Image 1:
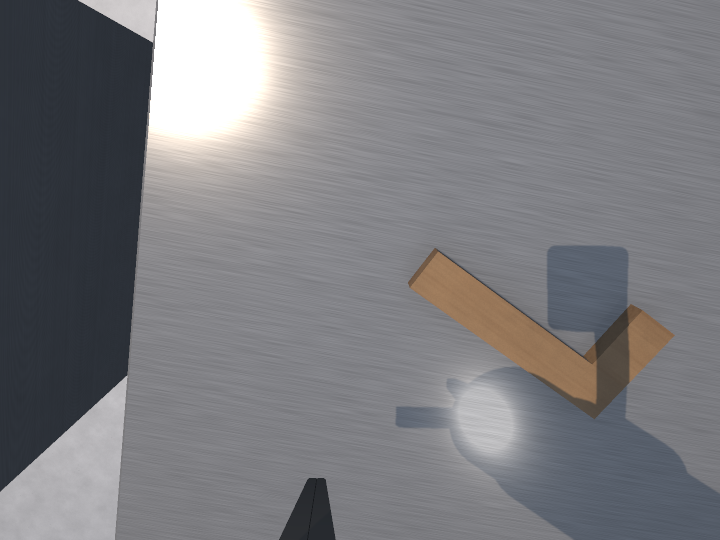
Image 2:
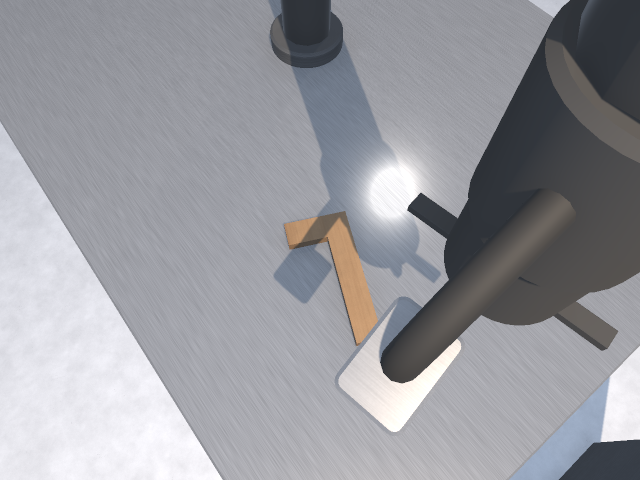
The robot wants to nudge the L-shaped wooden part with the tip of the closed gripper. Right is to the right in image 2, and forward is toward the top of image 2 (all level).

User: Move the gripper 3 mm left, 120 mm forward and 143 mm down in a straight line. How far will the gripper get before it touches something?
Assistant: About 181 mm
